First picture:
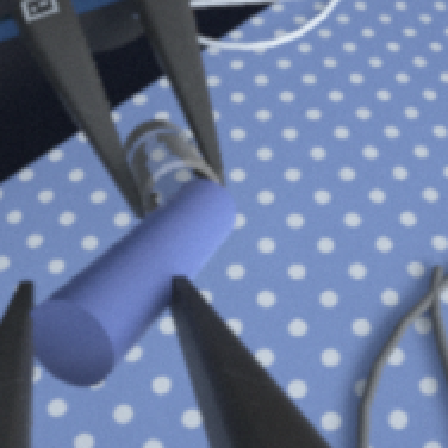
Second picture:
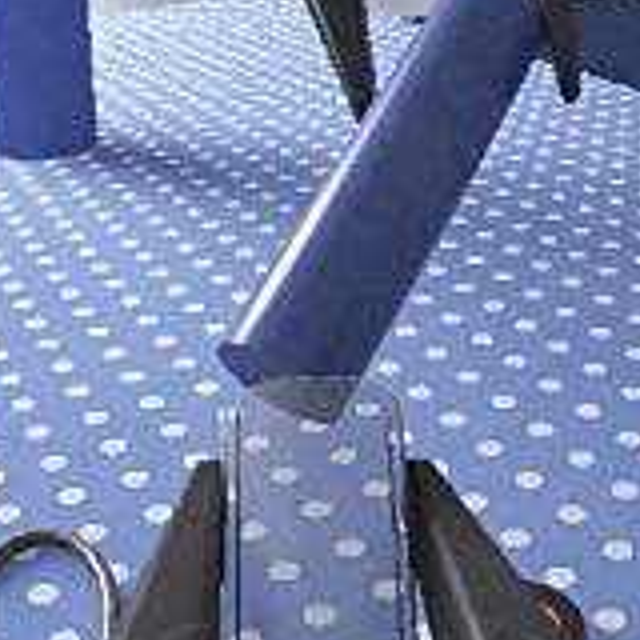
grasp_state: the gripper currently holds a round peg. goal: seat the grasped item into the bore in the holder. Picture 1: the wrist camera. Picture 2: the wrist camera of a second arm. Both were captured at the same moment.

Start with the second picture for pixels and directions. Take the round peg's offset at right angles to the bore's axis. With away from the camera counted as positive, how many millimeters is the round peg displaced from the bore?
3 mm
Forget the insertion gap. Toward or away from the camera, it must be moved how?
Toward the camera
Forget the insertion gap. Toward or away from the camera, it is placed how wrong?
Too far away from the camera
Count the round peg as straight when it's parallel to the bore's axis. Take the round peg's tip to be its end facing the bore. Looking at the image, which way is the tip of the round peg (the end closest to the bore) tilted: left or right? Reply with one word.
left
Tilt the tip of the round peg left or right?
Right
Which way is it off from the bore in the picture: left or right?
Left
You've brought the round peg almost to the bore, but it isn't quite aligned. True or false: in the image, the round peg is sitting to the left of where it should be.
True
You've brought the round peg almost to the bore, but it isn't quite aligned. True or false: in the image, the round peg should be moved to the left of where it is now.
False
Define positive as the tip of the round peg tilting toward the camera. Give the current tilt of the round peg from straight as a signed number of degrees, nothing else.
-6
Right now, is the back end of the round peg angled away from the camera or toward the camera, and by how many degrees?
Toward the camera, 6 degrees
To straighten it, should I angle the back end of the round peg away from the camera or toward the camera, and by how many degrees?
Away from the camera, 6 degrees
